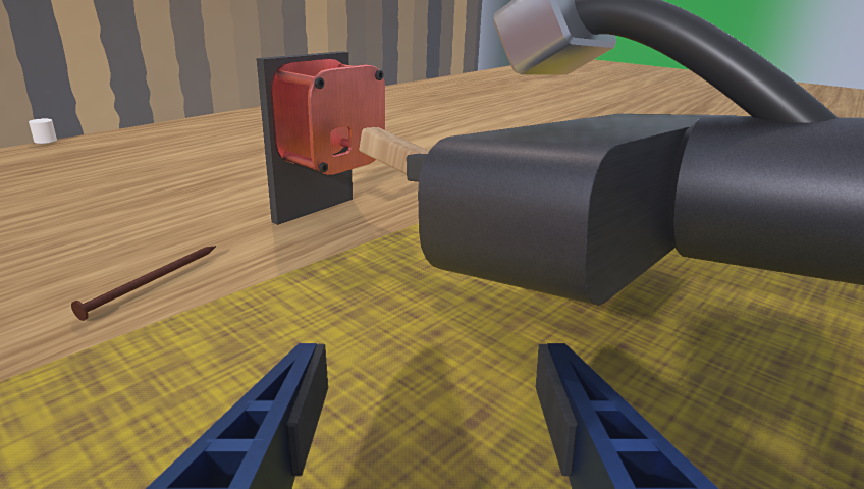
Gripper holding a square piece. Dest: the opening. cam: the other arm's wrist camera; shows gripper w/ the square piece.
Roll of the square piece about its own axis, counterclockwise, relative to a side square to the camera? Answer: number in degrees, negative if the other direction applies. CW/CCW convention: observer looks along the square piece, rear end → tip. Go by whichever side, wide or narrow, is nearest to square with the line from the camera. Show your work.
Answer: Across its tip, its midline runs from [366, 149] to [370, 128]
Square to the camera, that would run from [363, 149] to [372, 128]
So it's rolled about 22° counterclockwise
Answer: 22
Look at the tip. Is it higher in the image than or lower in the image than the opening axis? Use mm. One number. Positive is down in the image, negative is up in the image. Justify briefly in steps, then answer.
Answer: Tip at [368, 139], opening at [341, 141]
Gap along the axis ≈ 16.7 mm
Pushed straight in, it lands at [344, 132]
Its miss has a component of 8.9 px up in the image
Scale that way ≈ 2.01 px/mm
Offset = 8.9 / 2.01 = 4.4 mm
Answer: -4.4
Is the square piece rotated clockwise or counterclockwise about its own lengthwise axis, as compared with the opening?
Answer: clockwise
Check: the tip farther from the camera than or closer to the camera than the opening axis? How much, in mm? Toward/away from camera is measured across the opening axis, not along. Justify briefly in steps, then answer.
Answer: Tip at [368, 139], opening at [341, 141]
Gap along the axis ≈ 16.7 mm
Pushed straight in, it lands at [344, 132]
Its miss has a component of 1.5 px farther from the camera
Scale that way ≈ 1.46 px/mm
Offset = 1.5 / 1.46 = 1.0 mm
Answer: farther, 1.0 mm
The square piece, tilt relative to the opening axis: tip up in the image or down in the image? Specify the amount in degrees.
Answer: up, 8°
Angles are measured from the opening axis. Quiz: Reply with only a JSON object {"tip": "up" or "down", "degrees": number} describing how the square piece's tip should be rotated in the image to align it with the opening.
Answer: {"tip": "down", "degrees": 8}
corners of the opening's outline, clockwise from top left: [330, 129], [350, 125], [351, 151], [331, 156]
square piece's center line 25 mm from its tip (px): [405, 156]
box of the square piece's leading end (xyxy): [358, 127, 377, 150]
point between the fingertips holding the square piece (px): [427, 164]
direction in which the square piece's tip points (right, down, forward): [-0.75, -0.43, 0.50]
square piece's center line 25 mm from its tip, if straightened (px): [407, 149]
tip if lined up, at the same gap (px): [364, 147]
